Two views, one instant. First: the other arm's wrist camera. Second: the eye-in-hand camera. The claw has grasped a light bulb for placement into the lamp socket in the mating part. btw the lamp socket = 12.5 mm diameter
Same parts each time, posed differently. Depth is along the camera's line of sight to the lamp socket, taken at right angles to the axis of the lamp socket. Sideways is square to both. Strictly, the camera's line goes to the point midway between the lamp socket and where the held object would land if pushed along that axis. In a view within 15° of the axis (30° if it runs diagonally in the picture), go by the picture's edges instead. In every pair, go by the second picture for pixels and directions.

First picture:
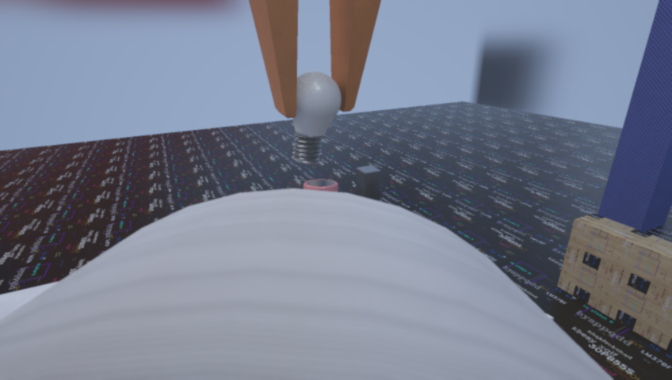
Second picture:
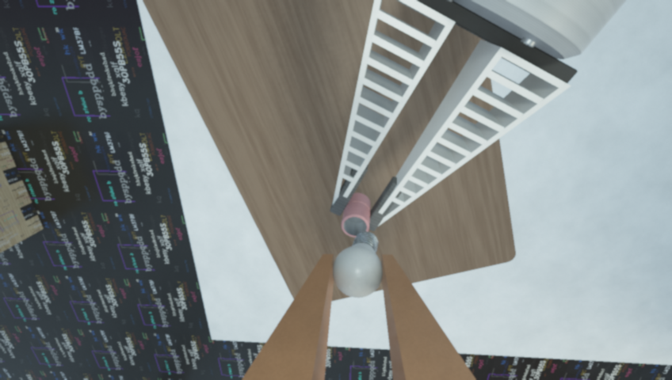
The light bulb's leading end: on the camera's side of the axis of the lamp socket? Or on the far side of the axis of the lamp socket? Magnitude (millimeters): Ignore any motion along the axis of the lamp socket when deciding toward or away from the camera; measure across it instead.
far side, 0.5 mm
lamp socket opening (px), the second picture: (355, 226)
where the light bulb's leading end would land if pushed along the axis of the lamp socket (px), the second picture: (367, 228)

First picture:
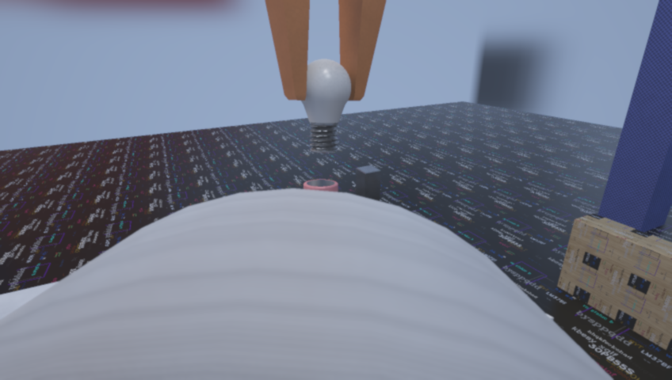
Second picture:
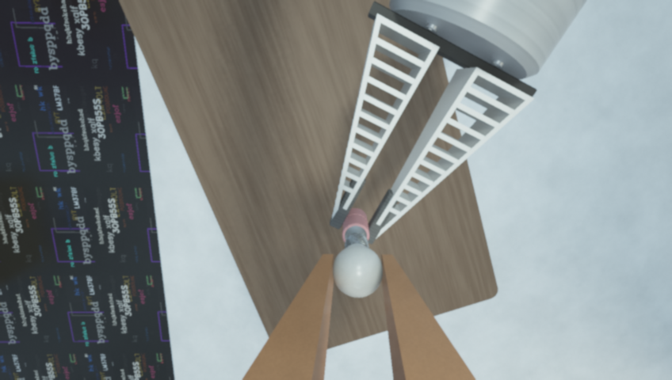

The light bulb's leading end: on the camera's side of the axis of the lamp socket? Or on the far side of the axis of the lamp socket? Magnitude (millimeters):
camera's side, 3.6 mm
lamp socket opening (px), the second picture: (355, 236)
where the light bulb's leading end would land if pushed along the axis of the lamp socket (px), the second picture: (356, 230)

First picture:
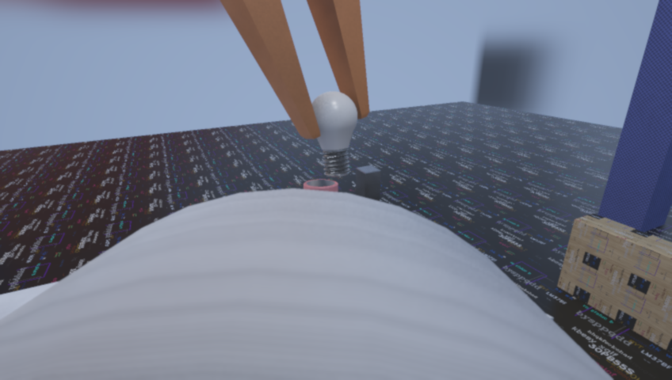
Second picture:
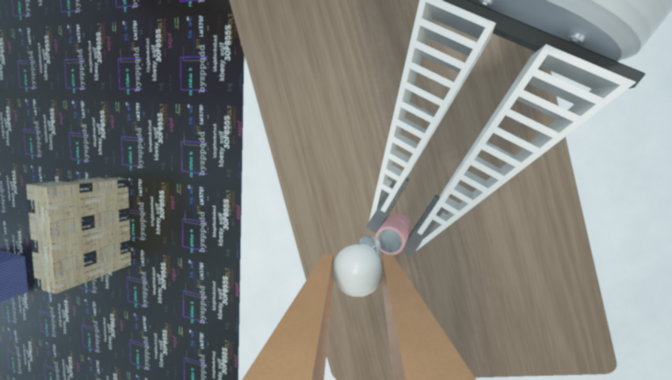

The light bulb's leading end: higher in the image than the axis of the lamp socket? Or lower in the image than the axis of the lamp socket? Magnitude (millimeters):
lower, 2.9 mm
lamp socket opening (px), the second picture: (389, 241)
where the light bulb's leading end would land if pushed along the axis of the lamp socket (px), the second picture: (370, 243)

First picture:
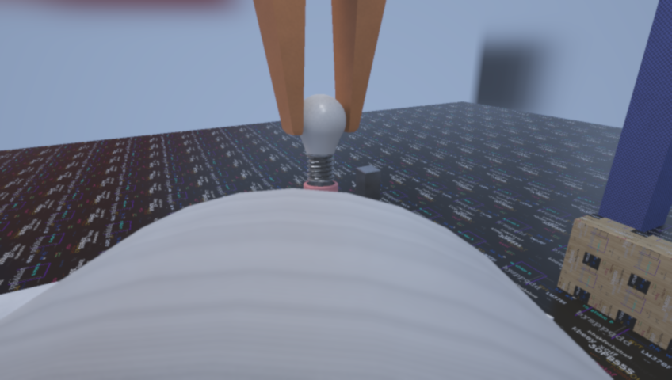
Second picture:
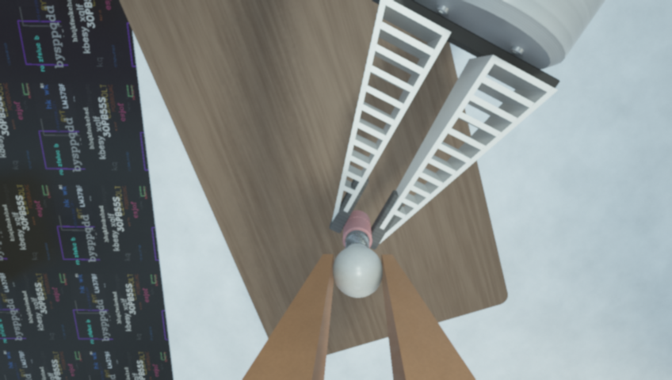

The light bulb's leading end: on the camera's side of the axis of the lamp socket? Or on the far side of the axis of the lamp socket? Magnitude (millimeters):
0.0 mm
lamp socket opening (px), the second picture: (357, 241)
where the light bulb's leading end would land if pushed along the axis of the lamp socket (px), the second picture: (357, 241)

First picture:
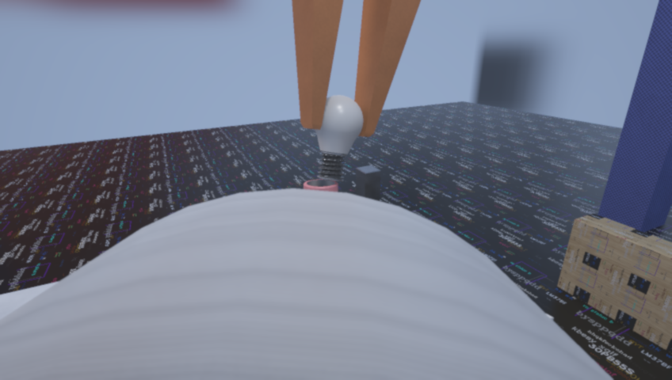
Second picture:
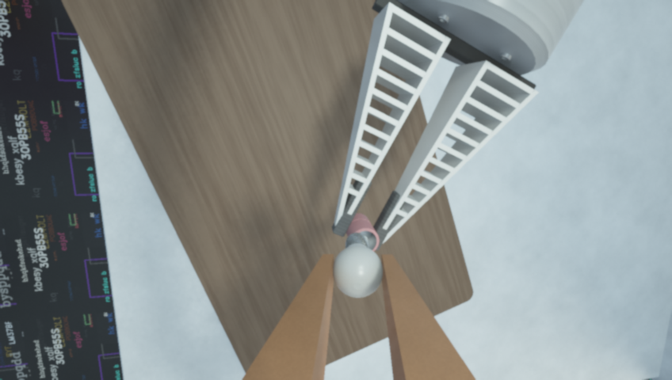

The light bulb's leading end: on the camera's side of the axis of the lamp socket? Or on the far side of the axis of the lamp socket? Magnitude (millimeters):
camera's side, 2.3 mm
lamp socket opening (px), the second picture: (364, 242)
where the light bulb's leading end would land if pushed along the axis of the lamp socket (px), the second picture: (356, 241)

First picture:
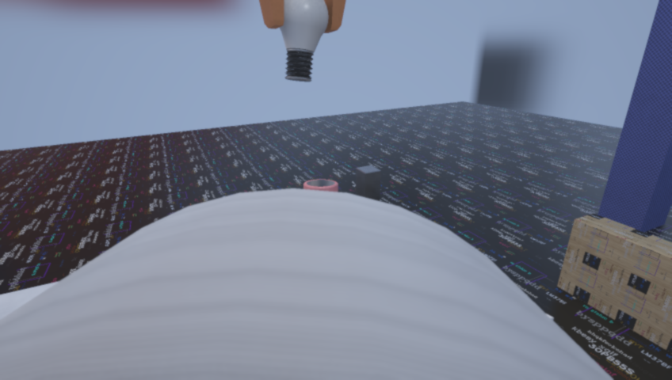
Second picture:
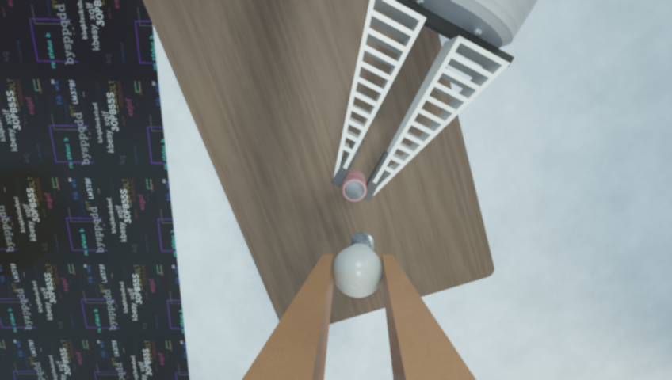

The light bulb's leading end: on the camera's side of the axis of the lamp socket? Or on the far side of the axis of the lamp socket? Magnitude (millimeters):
far side, 13.0 mm
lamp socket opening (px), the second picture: (354, 190)
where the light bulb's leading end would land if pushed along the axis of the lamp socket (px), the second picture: (361, 209)
